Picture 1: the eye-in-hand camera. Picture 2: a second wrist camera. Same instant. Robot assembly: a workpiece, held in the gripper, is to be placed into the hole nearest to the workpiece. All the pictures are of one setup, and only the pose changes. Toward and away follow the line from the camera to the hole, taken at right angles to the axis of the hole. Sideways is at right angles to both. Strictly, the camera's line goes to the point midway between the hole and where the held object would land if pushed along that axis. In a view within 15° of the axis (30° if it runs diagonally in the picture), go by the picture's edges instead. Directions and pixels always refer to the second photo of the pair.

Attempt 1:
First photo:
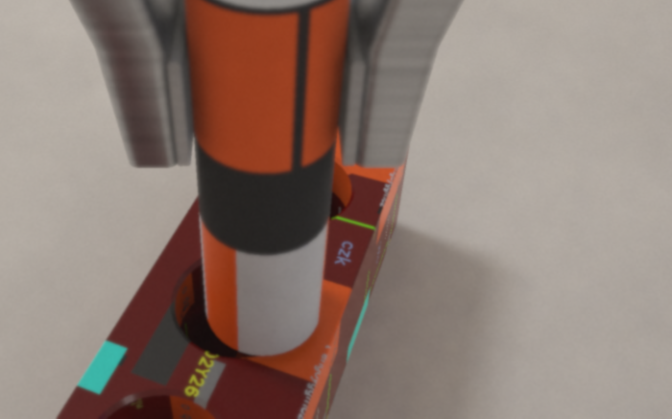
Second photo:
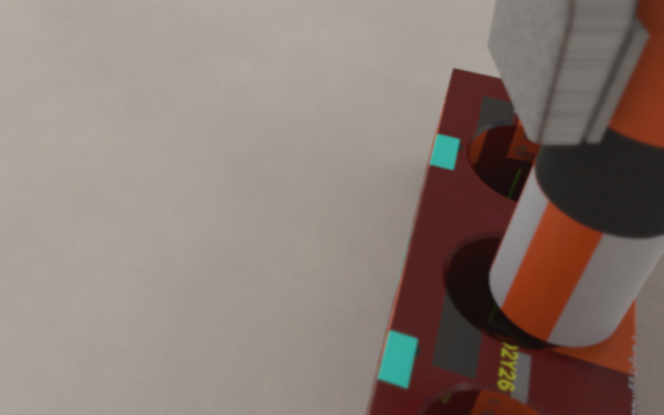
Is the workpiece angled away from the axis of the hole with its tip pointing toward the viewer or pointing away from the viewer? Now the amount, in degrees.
0.5 degrees toward

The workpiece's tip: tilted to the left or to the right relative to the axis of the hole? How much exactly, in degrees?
0.4 degrees left

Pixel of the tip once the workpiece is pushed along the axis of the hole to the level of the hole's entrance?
(549, 300)

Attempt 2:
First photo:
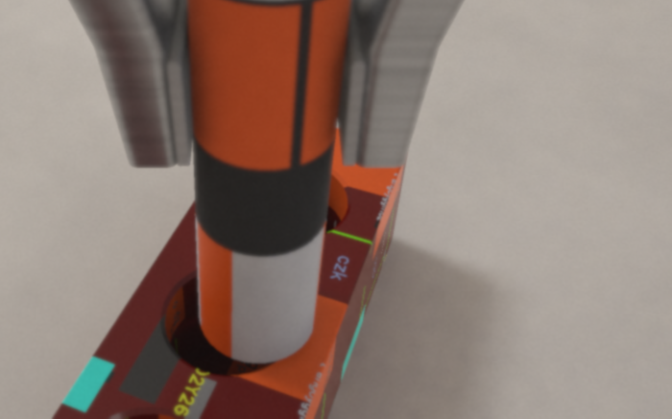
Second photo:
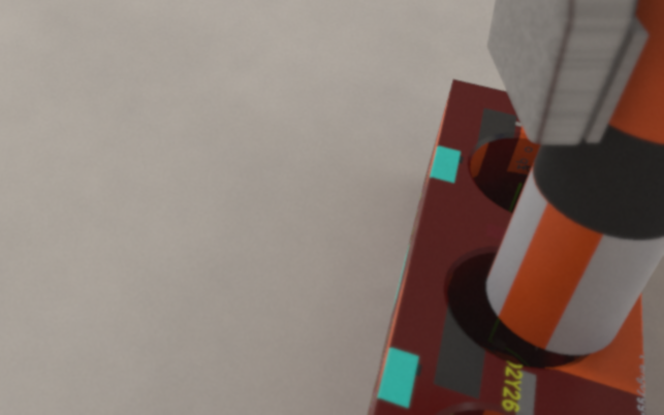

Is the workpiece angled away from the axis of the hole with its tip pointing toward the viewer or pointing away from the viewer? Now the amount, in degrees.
1.8 degrees toward

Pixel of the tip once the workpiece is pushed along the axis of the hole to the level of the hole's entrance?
(549, 304)

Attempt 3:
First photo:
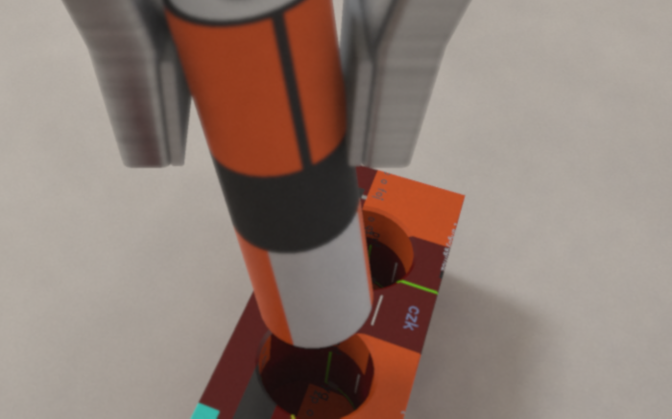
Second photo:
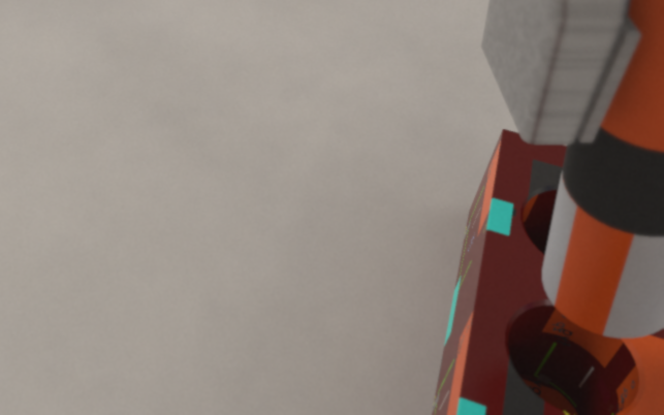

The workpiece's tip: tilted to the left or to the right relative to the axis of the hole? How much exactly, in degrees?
8.4 degrees right

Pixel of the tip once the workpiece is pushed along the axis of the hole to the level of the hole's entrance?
(563, 354)
